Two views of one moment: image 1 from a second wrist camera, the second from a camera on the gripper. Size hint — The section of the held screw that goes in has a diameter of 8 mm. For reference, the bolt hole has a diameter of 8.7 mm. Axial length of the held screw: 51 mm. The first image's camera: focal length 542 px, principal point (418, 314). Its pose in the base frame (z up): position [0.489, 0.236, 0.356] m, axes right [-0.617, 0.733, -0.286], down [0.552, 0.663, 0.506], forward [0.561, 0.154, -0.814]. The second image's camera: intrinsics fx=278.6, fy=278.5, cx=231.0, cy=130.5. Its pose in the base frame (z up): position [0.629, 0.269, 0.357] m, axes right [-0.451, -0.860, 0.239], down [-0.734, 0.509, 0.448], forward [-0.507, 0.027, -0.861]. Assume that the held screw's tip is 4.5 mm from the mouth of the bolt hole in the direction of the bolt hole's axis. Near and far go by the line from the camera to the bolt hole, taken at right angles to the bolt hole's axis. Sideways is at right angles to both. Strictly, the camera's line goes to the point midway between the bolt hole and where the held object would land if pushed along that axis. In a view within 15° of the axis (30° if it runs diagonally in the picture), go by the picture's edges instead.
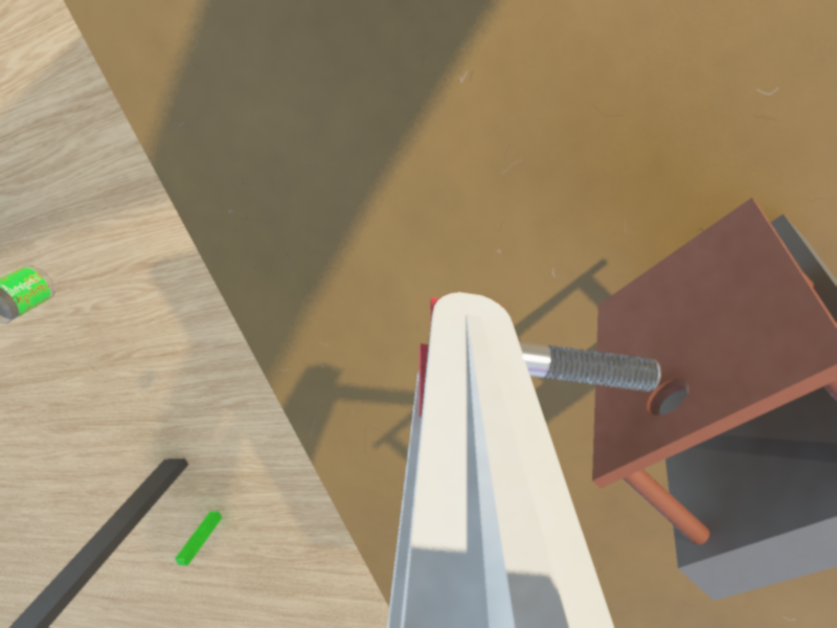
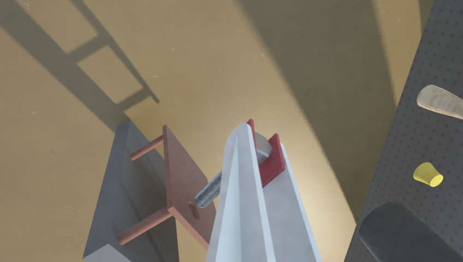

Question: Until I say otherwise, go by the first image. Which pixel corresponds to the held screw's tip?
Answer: (652, 375)

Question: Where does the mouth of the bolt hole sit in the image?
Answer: (667, 396)

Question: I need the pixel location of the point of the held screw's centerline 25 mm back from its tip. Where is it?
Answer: (550, 362)

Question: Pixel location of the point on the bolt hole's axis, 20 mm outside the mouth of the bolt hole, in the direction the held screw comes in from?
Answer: (608, 340)

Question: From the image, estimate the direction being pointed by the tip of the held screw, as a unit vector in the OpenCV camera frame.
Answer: [0.98, 0.13, 0.11]

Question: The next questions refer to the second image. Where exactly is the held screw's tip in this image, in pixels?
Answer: (200, 201)

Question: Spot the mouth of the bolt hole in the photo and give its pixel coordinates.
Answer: (194, 211)

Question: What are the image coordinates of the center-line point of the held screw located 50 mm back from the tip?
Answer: (260, 144)

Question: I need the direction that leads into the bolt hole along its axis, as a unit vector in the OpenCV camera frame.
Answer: [-0.86, 0.51, 0.03]

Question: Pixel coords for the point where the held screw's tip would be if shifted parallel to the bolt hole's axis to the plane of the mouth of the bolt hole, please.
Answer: (193, 205)

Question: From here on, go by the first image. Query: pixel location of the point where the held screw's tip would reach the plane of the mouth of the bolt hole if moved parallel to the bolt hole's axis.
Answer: (664, 387)

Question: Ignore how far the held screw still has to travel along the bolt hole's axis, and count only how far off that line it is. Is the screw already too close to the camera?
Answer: No

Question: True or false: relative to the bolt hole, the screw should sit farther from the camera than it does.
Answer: False

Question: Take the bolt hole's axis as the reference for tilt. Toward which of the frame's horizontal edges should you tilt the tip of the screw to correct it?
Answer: Toward the bottom edge

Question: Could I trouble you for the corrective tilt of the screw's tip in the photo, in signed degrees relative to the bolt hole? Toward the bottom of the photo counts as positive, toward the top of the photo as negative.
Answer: +33°

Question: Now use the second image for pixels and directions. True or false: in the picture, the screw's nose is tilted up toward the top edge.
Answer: False

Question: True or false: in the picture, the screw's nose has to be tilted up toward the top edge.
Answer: True
